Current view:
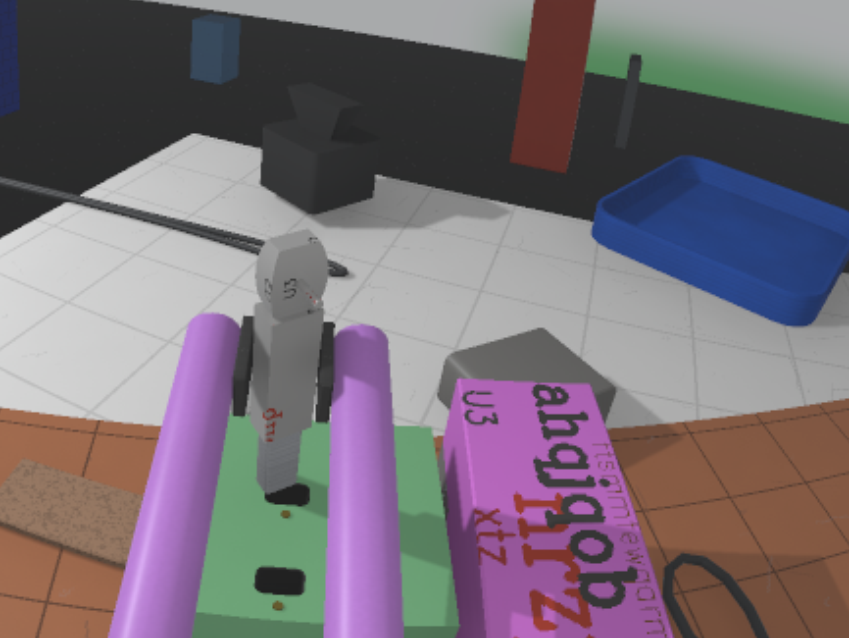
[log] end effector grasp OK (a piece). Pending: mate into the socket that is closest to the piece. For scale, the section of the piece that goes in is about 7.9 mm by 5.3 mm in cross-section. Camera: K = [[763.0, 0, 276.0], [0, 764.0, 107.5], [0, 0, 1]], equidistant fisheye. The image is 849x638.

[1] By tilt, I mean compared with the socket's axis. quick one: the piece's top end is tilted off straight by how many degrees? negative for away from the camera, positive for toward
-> +6°
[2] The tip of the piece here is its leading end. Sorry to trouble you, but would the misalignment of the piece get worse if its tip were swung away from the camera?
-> Yes
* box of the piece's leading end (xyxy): [254, 466, 298, 495]
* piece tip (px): (276, 481)
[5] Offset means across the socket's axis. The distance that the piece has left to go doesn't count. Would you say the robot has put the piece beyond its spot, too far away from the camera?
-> Yes
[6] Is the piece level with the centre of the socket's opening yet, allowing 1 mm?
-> yes
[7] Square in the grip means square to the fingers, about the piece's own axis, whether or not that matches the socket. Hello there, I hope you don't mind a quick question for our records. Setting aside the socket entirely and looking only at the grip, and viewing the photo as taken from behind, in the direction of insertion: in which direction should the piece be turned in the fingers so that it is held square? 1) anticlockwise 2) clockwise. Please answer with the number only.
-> 2
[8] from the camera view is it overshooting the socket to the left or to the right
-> to the left
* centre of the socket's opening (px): (287, 493)
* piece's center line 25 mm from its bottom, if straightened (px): (283, 394)
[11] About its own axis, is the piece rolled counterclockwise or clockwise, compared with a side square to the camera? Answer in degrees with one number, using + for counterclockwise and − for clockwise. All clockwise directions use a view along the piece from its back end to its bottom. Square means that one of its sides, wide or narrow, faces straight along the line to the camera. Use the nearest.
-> 31
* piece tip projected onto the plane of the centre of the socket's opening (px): (276, 482)
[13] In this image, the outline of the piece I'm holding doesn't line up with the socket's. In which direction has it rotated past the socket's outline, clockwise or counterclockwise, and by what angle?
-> Counterclockwise, 32°.
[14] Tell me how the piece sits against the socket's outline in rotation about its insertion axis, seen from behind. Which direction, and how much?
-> Counterclockwise, 32 degrees
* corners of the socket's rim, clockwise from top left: (267, 481), (309, 484), (307, 505), (264, 502)
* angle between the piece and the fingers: 90 degrees
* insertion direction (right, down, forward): [-0.06, 0.95, 0.31]
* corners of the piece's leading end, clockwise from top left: (254, 478), (286, 466), (298, 483), (265, 495)
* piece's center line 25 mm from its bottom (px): (282, 403)
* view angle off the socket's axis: 43 degrees
